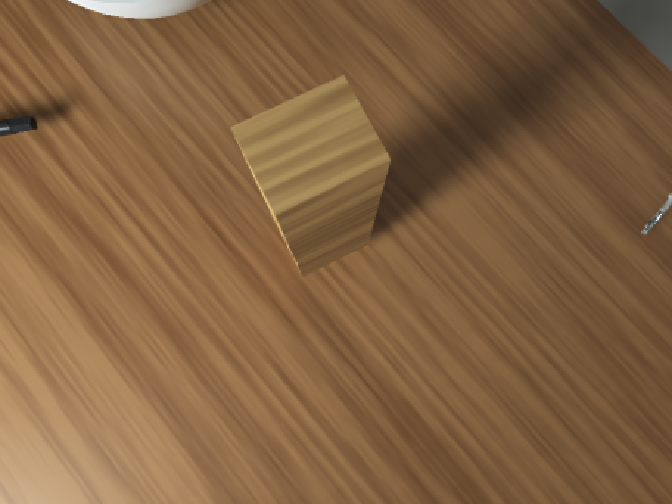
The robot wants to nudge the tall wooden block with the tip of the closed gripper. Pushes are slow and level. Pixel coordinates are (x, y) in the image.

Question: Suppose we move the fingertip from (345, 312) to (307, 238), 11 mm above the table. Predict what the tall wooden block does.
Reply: It slides, and turns clockwise by about 40° (seen from above).
